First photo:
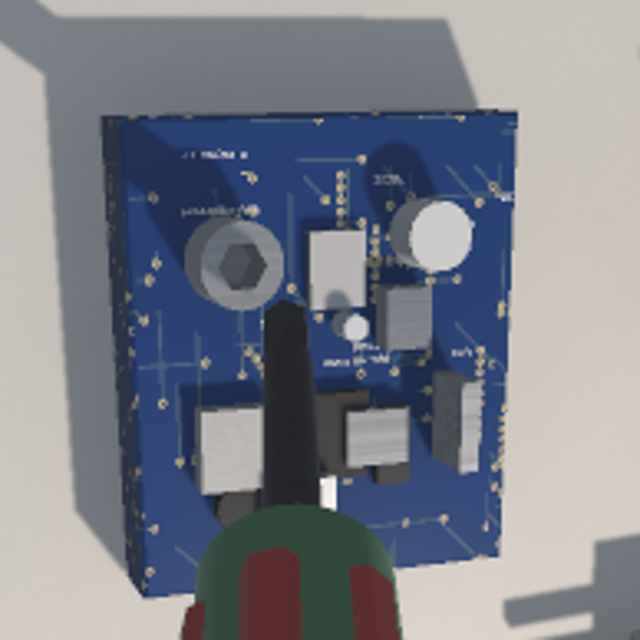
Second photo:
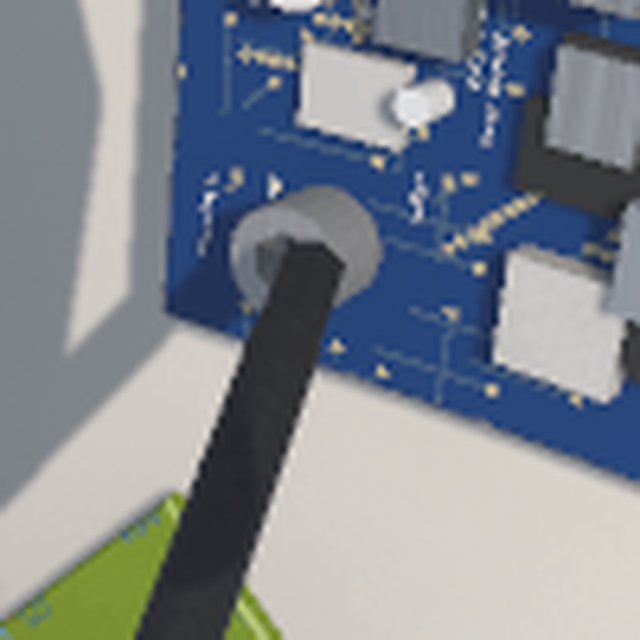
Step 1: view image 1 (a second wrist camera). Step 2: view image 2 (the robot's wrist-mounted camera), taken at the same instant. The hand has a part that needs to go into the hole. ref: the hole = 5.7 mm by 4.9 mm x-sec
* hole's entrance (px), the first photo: (242, 266)
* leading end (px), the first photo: (285, 319)
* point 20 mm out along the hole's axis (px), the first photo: (300, 287)
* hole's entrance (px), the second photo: (283, 265)
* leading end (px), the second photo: (312, 263)
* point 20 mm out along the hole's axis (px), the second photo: (141, 339)
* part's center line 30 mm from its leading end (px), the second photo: (215, 538)
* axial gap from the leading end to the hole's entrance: 5.3 mm
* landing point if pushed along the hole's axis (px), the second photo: (346, 245)
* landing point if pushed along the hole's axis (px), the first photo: (271, 313)

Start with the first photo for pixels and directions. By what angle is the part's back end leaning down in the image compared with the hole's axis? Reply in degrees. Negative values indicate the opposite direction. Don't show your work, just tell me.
23

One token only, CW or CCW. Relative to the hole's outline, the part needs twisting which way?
CCW

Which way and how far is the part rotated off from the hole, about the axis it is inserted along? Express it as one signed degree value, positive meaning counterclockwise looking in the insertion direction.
-20°

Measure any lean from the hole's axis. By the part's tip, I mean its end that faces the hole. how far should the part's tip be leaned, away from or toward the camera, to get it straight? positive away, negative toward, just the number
-9°

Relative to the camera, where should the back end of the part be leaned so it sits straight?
Away from the camera

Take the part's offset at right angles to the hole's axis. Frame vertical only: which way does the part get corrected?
Toward the top

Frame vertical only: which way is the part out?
Toward the bottom

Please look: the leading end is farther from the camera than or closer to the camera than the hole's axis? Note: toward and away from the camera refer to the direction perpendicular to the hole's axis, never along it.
farther

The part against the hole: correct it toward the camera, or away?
toward the camera
